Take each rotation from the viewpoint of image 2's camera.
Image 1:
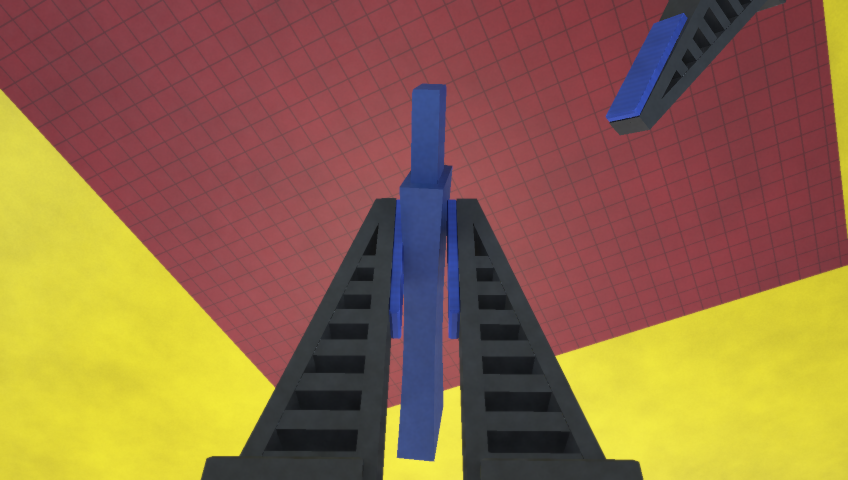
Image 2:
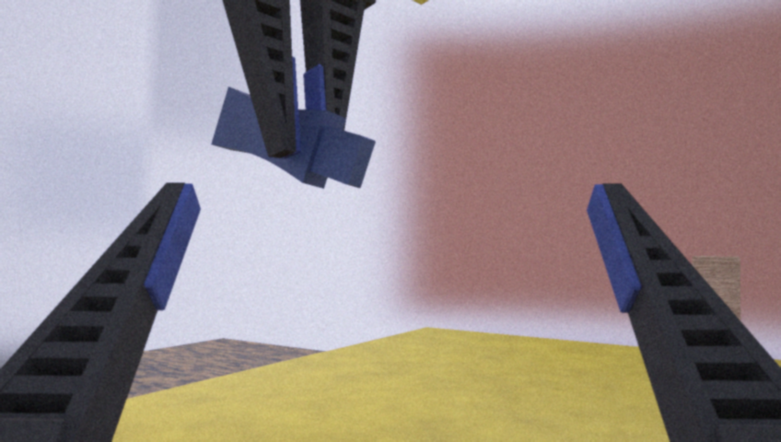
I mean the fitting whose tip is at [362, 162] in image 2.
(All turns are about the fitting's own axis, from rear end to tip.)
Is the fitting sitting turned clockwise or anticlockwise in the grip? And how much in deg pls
Clockwise, 6°
